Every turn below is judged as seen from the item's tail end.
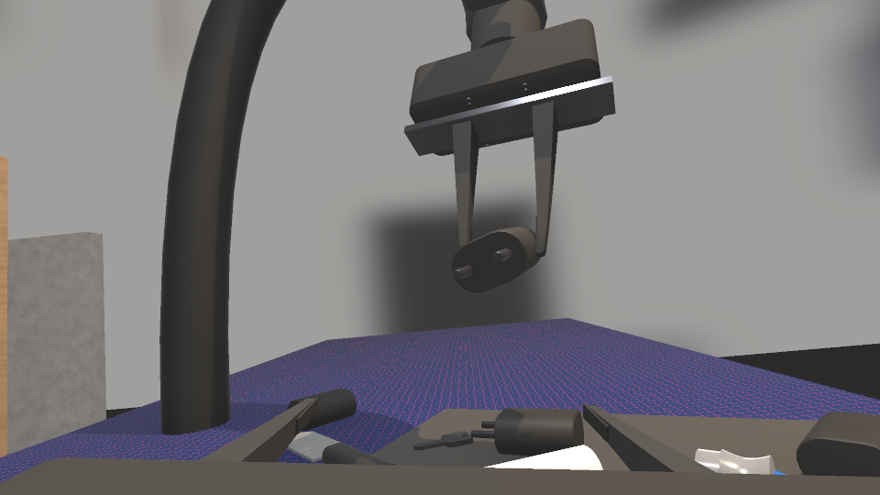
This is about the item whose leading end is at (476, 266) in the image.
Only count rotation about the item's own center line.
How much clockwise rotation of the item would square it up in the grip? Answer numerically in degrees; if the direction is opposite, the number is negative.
-17
